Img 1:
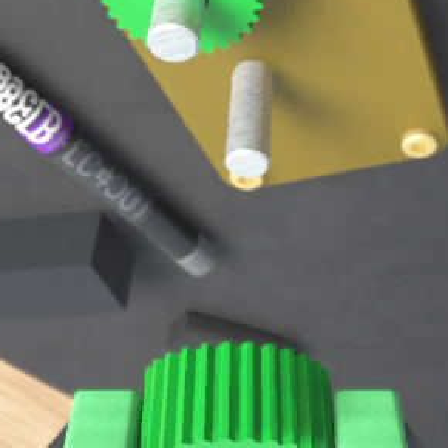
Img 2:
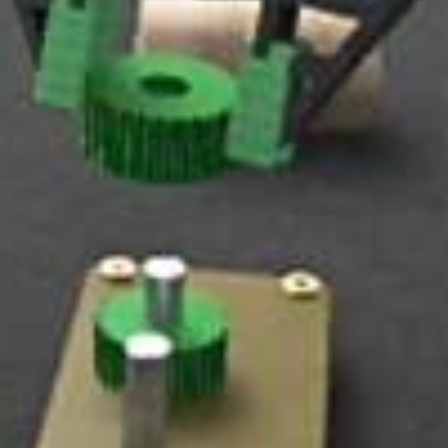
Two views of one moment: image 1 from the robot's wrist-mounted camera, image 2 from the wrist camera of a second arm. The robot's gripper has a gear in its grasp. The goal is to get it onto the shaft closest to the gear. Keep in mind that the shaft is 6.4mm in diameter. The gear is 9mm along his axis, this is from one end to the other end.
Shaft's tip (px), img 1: (247, 166)
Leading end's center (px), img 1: (237, 381)
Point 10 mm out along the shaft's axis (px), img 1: (243, 225)
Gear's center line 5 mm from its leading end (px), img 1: (236, 426)
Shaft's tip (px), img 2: (148, 345)
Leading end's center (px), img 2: (159, 150)
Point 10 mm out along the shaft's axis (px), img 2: (151, 283)
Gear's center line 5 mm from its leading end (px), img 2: (162, 116)
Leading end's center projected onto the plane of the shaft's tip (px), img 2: (149, 347)
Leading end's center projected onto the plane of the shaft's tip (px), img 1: (250, 167)
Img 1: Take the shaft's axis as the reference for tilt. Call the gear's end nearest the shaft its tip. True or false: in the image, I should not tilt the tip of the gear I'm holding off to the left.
True
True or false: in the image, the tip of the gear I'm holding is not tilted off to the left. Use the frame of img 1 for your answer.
False
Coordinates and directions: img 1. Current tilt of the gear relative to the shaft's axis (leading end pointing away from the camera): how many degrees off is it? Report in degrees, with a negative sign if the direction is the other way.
-0.9
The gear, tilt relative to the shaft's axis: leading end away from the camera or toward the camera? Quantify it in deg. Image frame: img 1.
Toward, 0.9°
